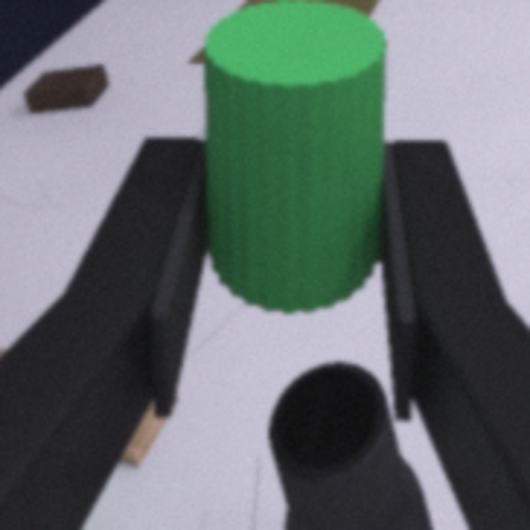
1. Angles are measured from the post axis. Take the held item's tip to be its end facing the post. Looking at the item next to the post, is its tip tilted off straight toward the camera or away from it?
Its tip is tilted off away from the camera.

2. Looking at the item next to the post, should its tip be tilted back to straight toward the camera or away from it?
Its tip should be tilted back toward the camera.

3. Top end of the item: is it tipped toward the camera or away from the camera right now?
toward

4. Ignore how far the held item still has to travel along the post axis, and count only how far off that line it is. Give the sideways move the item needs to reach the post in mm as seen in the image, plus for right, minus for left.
-1.8 mm

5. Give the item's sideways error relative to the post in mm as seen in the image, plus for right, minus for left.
+1.8 mm

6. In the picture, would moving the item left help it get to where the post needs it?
Yes

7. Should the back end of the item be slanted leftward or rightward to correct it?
It should be slanted leftward.

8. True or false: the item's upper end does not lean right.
false

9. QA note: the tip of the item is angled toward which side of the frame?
Left
